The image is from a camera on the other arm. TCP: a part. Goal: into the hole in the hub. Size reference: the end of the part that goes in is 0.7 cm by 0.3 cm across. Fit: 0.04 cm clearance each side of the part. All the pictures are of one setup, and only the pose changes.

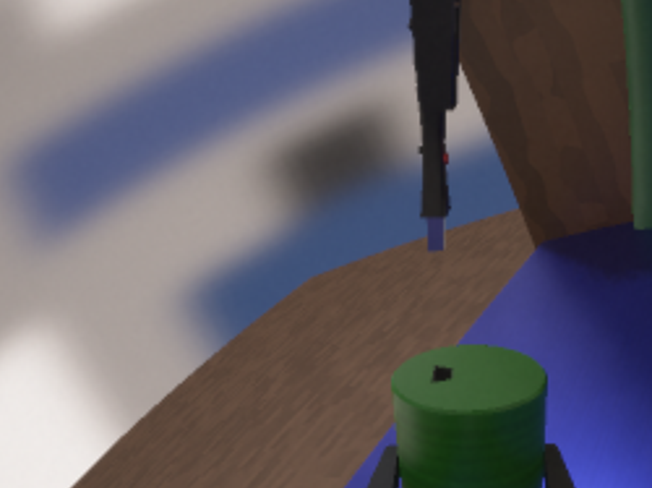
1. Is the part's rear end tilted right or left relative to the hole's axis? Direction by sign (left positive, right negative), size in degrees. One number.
0
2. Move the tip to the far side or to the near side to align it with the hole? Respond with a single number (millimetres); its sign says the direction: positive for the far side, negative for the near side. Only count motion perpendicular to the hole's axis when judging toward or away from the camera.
0

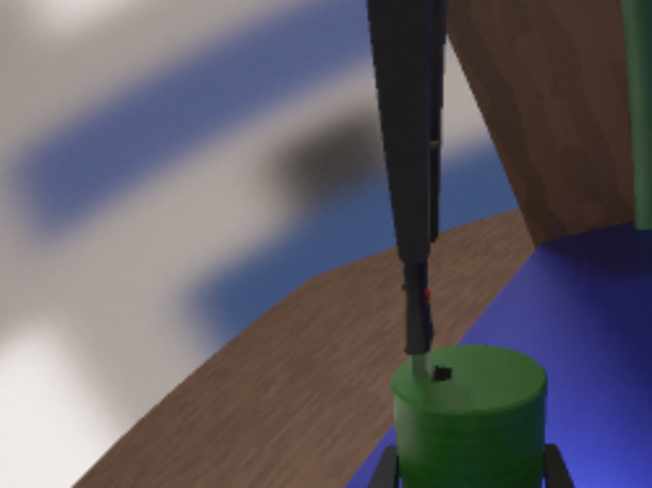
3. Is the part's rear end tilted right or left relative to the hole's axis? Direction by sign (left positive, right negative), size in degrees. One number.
0

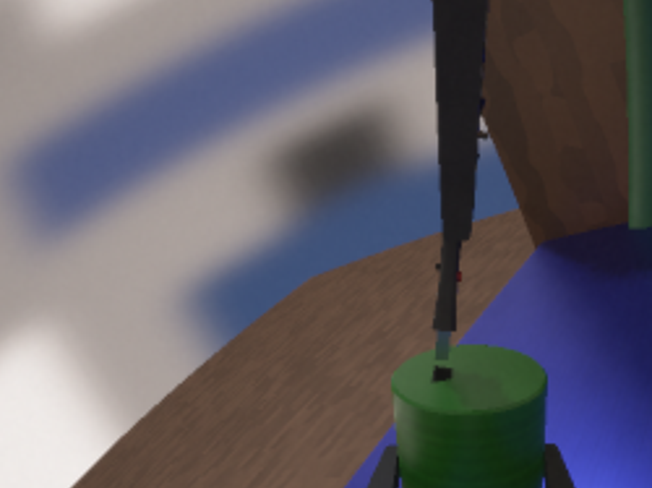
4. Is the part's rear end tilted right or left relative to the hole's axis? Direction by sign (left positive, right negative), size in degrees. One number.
-7
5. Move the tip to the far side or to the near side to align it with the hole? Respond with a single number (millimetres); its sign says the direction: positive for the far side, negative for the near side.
-3

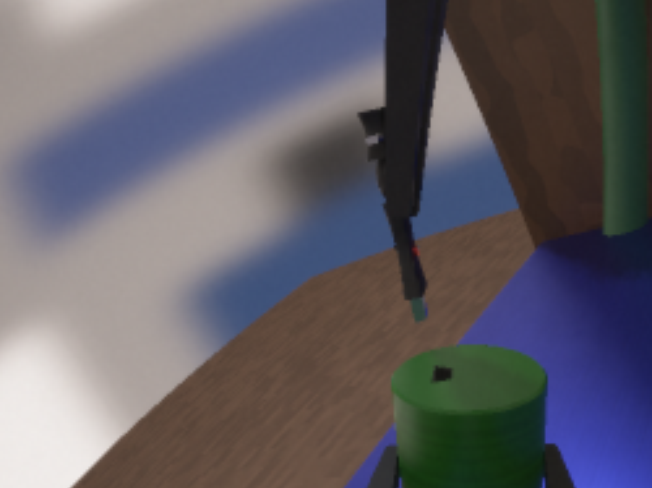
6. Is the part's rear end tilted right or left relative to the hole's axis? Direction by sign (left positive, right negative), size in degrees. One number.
+9
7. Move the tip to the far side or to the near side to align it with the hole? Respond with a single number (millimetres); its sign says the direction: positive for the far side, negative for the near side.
-32

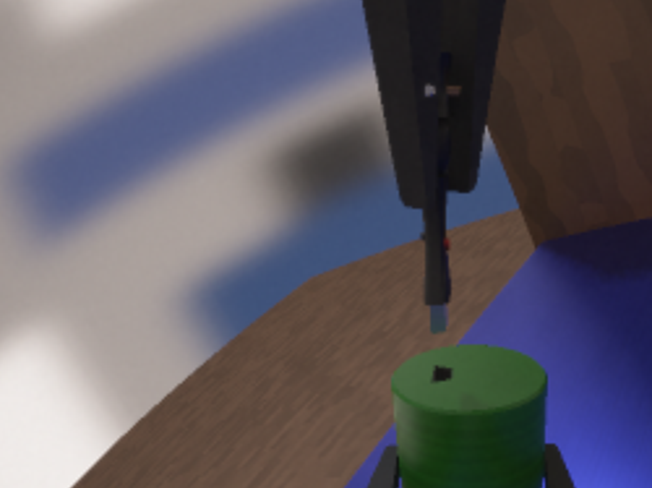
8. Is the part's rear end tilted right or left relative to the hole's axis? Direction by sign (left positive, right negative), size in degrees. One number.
0
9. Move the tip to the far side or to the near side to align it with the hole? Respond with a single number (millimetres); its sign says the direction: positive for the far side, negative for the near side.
0

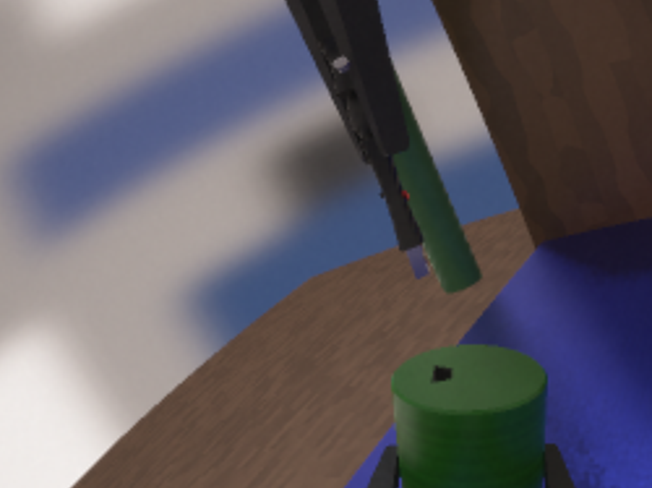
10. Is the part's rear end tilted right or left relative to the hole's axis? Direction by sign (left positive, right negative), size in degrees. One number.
+17
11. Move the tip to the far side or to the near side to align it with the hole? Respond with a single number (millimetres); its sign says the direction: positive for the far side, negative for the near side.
-12

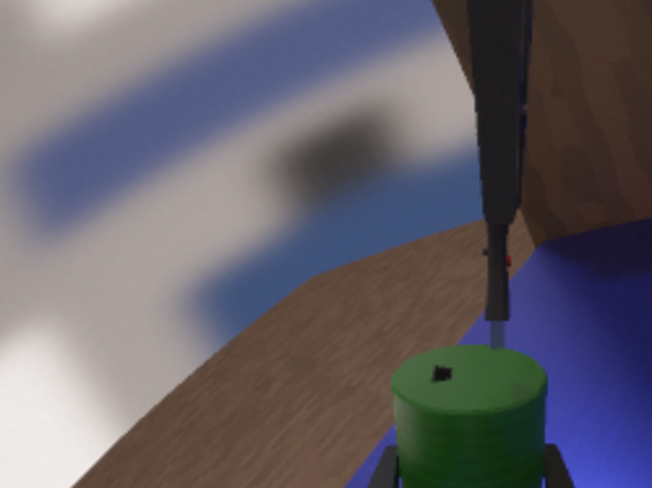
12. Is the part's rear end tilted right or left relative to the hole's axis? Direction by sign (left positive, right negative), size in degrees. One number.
0
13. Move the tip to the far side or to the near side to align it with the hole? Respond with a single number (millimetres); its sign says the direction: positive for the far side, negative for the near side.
+1

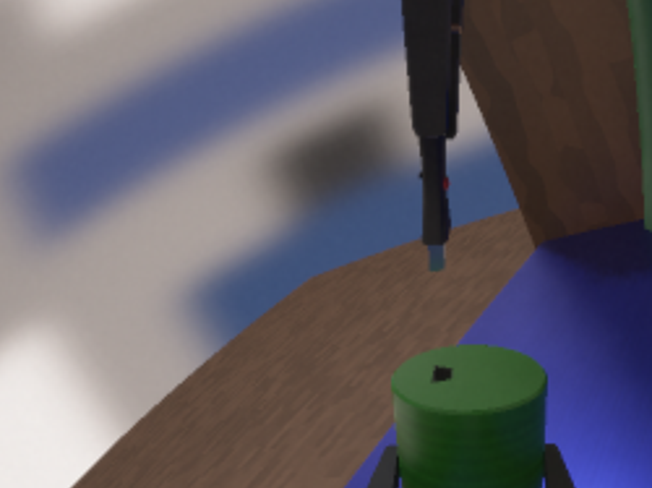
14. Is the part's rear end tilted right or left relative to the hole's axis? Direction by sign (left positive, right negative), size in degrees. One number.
0
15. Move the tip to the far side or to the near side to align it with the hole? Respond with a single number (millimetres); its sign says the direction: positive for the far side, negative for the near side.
-5
